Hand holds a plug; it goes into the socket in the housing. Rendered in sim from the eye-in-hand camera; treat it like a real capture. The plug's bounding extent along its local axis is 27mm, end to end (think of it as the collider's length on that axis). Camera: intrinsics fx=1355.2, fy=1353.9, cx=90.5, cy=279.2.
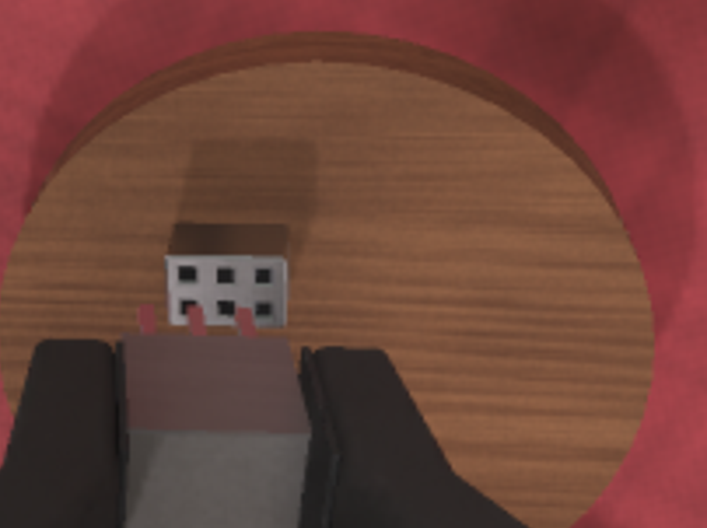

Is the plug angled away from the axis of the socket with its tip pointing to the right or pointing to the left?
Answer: Left
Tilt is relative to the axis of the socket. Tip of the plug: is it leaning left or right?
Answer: Left.
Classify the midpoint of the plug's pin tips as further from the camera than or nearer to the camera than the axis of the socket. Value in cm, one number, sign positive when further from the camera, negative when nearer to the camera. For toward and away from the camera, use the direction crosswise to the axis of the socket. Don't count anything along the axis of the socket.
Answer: -1.5
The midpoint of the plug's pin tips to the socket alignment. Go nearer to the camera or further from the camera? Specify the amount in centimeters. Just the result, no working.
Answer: Further, 1.5 cm
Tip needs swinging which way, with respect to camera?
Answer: Toward the camera.
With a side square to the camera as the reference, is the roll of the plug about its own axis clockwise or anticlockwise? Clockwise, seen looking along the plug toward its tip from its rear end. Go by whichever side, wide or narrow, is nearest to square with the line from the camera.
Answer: Clockwise
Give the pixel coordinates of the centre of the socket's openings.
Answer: [225, 293]
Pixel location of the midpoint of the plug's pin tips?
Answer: [192, 332]
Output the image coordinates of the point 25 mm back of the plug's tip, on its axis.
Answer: [212, 471]
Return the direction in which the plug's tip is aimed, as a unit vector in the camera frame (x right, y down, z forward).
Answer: [0.00, -0.46, 0.89]
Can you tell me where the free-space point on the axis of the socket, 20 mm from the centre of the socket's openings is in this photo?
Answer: [211, 373]
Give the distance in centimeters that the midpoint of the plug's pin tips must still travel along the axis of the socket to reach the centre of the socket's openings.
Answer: 3.6 cm
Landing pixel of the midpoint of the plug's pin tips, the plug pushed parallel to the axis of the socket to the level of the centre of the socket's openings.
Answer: [221, 190]
